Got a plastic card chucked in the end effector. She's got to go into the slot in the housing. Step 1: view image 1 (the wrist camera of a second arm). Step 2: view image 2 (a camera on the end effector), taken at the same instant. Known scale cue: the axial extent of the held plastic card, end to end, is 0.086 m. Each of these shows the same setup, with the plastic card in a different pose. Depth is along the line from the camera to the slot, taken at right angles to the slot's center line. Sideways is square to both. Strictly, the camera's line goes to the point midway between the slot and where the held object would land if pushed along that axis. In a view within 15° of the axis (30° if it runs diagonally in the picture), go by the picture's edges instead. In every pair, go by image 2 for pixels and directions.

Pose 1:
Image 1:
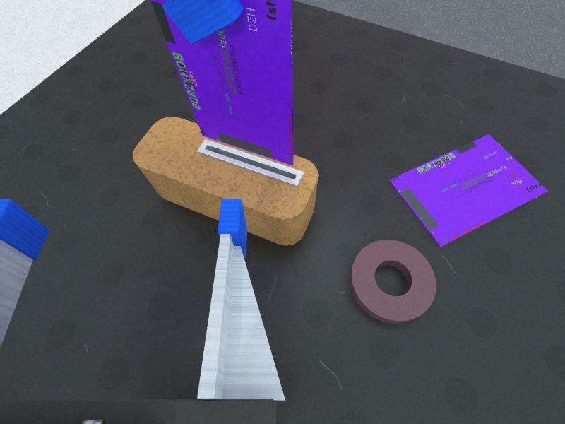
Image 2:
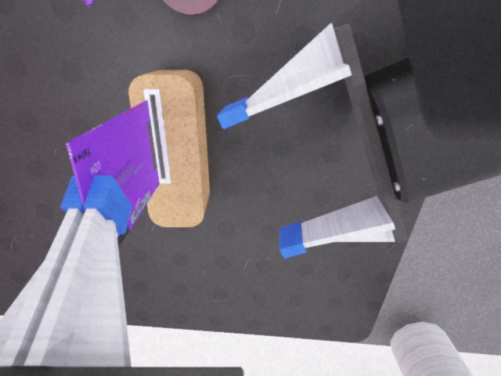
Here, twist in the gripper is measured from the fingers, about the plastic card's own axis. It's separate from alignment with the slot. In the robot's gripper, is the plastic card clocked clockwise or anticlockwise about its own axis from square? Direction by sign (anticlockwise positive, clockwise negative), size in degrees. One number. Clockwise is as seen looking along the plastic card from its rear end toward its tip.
0
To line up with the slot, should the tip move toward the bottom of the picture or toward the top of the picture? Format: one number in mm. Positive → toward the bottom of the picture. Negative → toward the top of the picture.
0.0
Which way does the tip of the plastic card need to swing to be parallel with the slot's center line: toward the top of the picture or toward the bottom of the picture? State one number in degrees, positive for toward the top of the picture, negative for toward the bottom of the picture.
0
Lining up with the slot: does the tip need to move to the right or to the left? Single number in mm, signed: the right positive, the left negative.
0.0
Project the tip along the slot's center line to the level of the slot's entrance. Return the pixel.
(157, 139)

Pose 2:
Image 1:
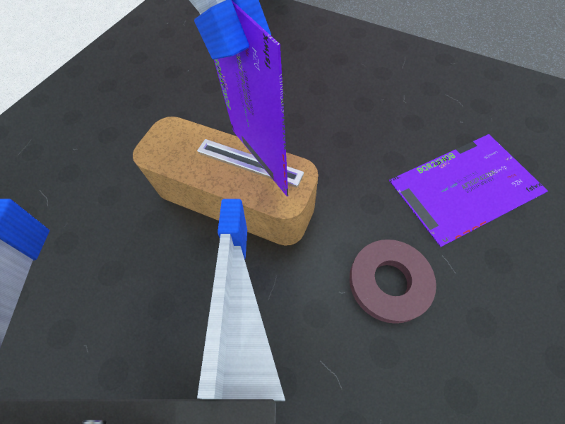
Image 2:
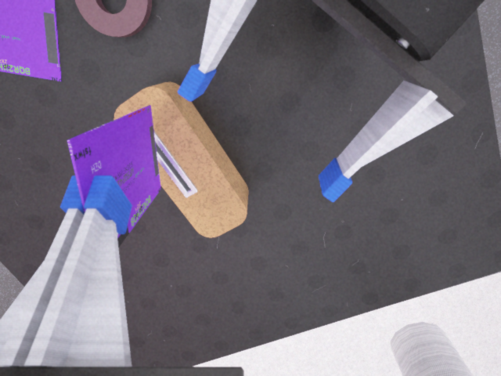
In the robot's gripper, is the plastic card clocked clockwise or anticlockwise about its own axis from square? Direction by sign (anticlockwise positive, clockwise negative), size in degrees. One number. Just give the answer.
0
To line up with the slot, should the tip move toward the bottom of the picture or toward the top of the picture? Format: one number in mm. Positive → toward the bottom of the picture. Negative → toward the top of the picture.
5.9
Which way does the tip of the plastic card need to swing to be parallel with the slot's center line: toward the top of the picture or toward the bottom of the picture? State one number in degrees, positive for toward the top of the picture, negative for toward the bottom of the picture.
1
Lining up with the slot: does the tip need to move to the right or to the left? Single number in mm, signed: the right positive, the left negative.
3.4
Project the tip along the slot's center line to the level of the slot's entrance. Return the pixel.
(156, 148)

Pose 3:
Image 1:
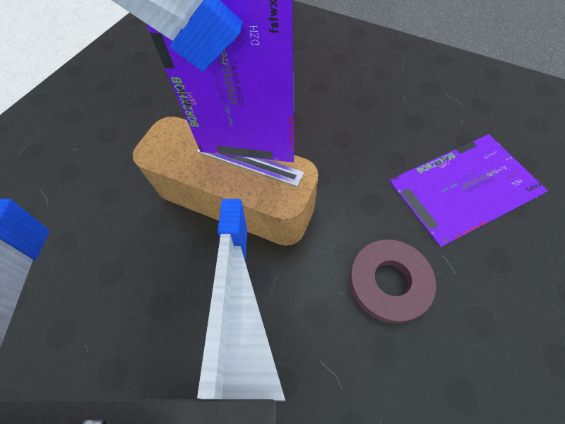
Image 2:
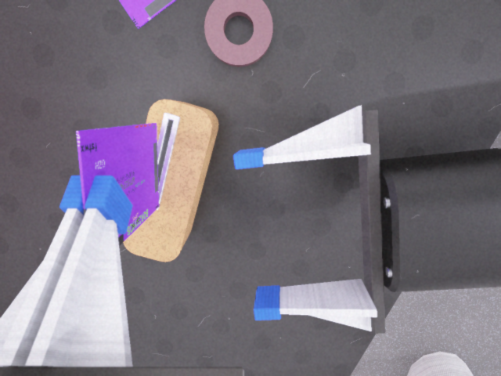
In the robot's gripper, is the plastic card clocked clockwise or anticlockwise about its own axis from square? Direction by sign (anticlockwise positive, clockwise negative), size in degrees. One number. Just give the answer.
-3
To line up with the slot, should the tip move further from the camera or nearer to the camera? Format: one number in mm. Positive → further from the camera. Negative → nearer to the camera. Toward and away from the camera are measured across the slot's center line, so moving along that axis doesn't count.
-2.7
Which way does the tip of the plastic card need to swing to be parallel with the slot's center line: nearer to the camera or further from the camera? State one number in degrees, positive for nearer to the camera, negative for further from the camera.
0
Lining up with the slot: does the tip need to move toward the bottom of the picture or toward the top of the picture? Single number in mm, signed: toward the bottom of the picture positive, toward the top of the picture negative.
-0.5
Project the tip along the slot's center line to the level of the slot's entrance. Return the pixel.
(157, 165)

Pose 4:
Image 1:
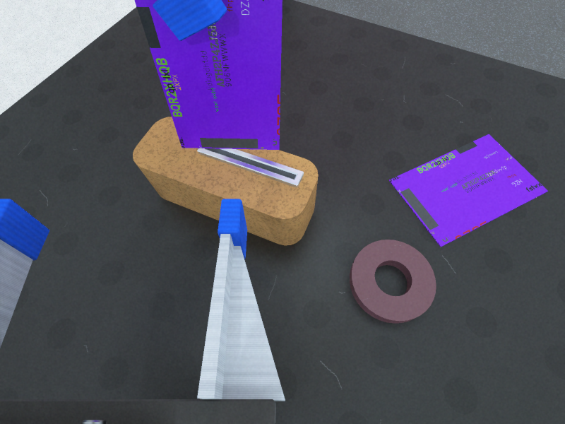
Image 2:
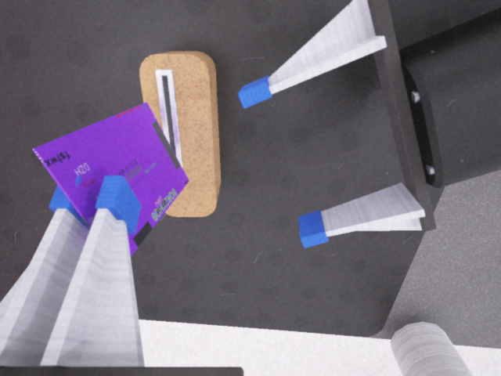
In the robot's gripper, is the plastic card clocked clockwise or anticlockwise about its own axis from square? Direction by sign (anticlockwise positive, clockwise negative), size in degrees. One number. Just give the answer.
23
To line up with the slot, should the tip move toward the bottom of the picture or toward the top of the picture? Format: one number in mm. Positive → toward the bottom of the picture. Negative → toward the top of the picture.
-11.0
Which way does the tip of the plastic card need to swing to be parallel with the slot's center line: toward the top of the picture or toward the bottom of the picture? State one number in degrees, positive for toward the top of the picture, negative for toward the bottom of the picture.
0
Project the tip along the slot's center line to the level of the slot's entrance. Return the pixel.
(170, 141)
